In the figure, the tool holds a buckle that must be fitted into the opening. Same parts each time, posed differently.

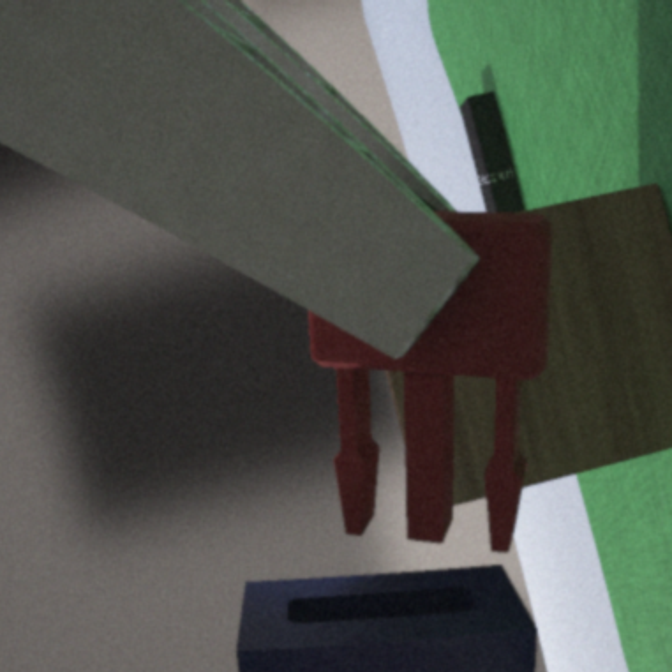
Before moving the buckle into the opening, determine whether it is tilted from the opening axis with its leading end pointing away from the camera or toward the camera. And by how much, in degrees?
8 degrees away
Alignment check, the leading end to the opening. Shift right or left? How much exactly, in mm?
6.9 mm left
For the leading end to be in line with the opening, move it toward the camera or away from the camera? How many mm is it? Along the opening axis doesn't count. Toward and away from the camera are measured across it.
0.6 mm toward
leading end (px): [430, 532]
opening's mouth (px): [381, 605]

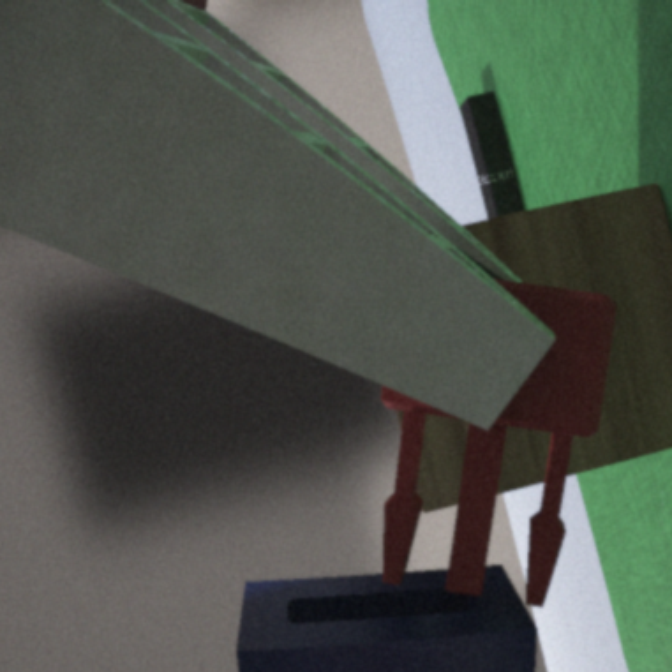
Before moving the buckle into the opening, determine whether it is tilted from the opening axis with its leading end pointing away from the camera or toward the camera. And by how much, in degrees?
5 degrees toward
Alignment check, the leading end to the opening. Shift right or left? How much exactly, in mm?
11.5 mm left
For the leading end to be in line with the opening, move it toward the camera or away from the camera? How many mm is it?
1.1 mm toward
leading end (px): [464, 587]
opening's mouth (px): [381, 605]

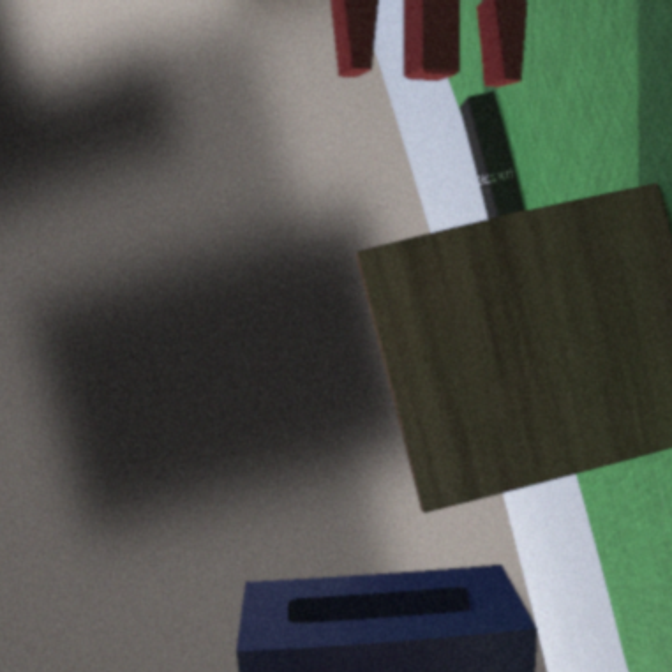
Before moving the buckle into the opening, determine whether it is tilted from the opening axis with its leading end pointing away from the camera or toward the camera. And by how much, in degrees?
1 degree away
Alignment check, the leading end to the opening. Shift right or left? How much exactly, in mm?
8.5 mm left
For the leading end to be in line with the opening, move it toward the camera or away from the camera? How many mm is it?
1.2 mm toward
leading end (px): [431, 77]
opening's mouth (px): [381, 605]

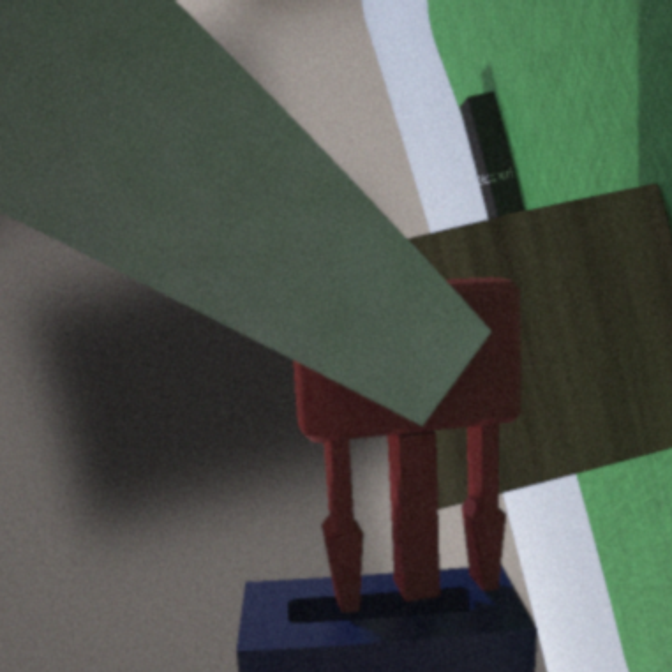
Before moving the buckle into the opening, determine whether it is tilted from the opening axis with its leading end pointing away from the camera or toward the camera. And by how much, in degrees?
0 degrees
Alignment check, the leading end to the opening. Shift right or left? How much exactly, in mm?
5.0 mm left
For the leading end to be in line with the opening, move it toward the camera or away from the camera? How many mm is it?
1.0 mm toward
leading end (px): [416, 591]
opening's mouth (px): [381, 605]

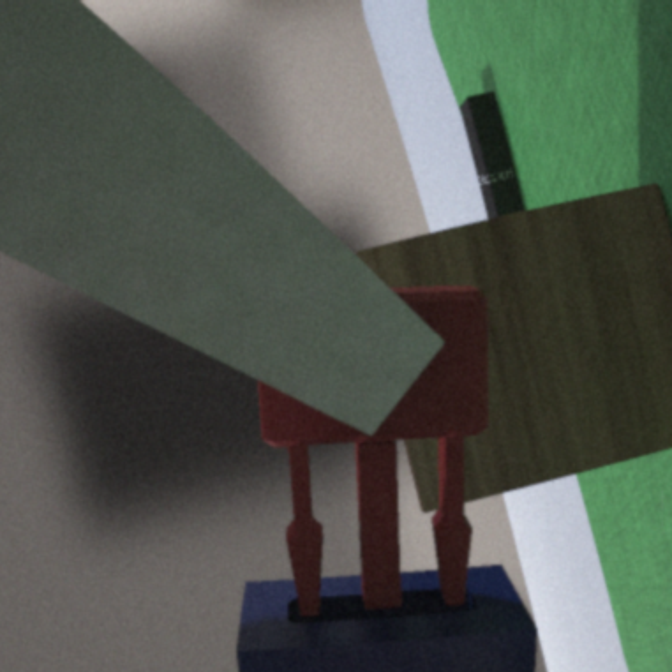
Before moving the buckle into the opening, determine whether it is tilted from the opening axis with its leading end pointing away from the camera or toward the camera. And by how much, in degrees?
0 degrees
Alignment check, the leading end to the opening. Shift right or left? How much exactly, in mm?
0.0 mm
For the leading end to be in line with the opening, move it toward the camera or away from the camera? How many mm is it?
0.0 mm
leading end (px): [381, 599]
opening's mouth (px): [381, 605]

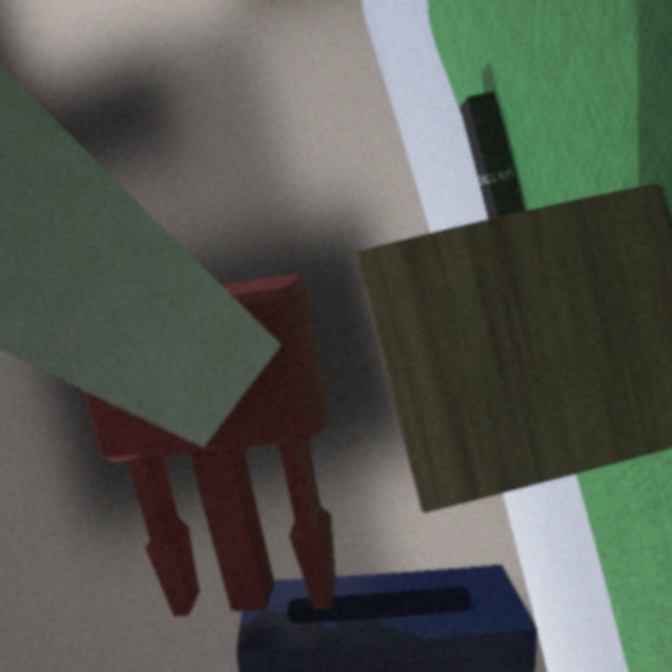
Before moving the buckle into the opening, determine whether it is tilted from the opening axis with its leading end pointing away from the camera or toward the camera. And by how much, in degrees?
6 degrees away
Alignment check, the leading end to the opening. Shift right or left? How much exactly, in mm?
17.4 mm right
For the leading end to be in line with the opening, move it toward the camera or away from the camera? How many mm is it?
0.7 mm away
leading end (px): [254, 599]
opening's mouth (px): [381, 605]
